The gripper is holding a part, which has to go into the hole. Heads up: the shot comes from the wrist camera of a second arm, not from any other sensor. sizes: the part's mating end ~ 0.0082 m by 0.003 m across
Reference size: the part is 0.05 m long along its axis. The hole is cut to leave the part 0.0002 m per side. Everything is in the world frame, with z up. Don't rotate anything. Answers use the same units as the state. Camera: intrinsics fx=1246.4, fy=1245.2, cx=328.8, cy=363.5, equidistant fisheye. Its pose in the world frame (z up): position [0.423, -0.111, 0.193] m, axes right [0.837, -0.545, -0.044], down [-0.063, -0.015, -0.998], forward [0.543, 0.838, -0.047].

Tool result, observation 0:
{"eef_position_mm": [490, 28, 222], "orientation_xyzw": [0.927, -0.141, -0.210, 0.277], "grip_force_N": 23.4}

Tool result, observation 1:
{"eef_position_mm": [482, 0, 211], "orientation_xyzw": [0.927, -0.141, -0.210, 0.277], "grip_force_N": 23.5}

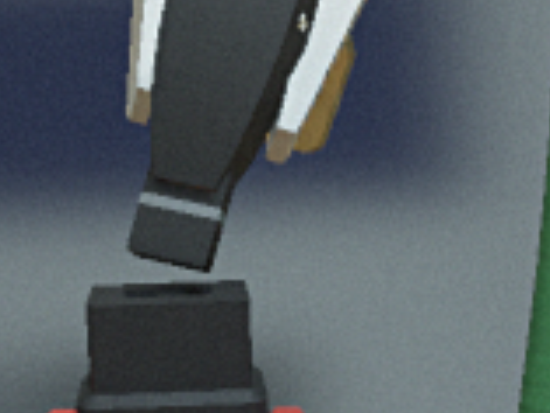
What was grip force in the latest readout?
23.5 N
